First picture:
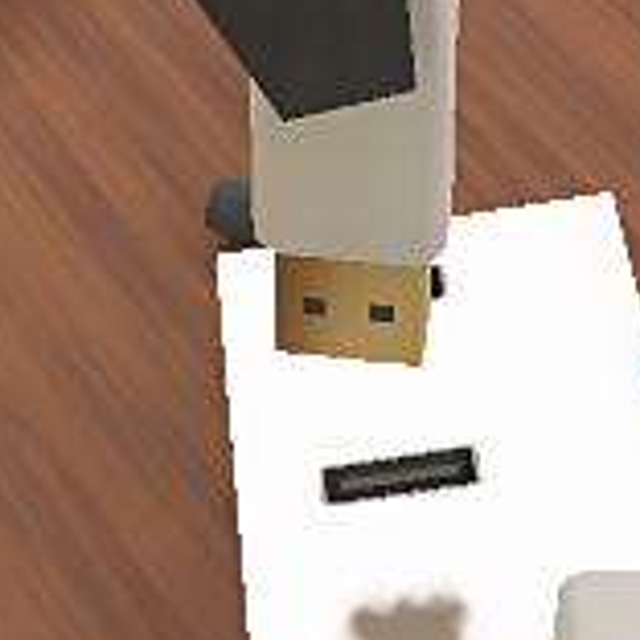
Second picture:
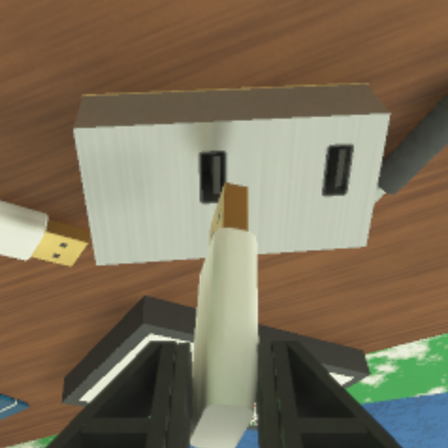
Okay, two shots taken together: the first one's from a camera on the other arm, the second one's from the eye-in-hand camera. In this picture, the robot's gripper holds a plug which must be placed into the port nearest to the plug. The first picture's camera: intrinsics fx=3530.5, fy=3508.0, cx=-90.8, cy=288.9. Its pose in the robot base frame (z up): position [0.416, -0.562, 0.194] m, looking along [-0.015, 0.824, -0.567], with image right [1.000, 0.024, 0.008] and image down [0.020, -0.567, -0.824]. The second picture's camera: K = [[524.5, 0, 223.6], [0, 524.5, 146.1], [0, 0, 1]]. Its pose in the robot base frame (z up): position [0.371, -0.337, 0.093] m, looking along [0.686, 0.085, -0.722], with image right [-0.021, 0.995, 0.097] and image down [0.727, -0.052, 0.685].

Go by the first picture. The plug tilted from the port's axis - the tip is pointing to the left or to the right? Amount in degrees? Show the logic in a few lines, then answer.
Tip at (351, 343)
20 mm back along its center line: (352, 154)
If it were straight, that would be at (315, 138)
The difference has a component of 33.1 px to the right
At about 13.04 px/mm, that's 33.1 / 13.04 = 2.5 mm
Its rear end leans asin(2.5 / 20) = 7° that way, so its tip points to the left
Final answer: 7 deg left
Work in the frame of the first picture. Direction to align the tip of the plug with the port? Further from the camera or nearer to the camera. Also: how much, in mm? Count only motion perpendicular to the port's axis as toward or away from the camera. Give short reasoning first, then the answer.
The first picture: tip at (351, 343), port at (399, 476)
The second picture: tip at (228, 206), port at (213, 177)
Let g be the gap along the axis, d the offset away from the first picture's camera, and s the offset to the right in the first picture
s ≈ -2.0 mm
In the first picture it looks 11.2 mm out along the axis: 0.79 g + 0.62 d = 11.2
In the second picture it looks 2.2 mm across the axis (right is positive): 1.0 d - 0.09 s = 2.2
Solving: g = 12.6 mm, d = 2.0 mm
Final answer: 2.0 mm nearer
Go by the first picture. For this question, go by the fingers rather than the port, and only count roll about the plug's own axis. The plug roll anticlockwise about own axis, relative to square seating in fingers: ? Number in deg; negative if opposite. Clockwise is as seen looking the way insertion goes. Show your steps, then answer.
Across its tip, its midline runs from (278, 335) to (426, 350)
Square in the fingers, that would run from (277, 347) to (426, 338)
So it's rolled about 14° clockwise
Final answer: -14
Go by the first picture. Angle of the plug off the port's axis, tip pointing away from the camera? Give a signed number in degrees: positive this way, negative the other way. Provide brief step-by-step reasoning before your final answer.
If it were straight, the plug would be seen about 54° from end-on
It's seen about 47° from end-on
Its rear end leans 54 - 47 = 7° nearer to the camera, so its tip points further from the camera
Final answer: 7
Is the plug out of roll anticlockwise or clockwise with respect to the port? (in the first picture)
Clockwise
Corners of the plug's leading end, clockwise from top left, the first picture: (282, 317), (429, 332), (422, 369), (273, 354)
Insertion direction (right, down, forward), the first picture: [0.21, 0.81, 0.55]
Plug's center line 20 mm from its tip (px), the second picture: (225, 295)
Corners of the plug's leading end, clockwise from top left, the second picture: (224, 181), (248, 186), (232, 229), (210, 225)
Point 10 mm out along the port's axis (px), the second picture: (217, 206)
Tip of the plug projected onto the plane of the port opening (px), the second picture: (222, 169)
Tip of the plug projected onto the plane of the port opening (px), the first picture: (373, 465)
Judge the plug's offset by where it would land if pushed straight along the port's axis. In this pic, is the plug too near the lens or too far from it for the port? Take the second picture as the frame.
Too near
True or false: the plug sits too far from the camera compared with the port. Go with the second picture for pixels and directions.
False
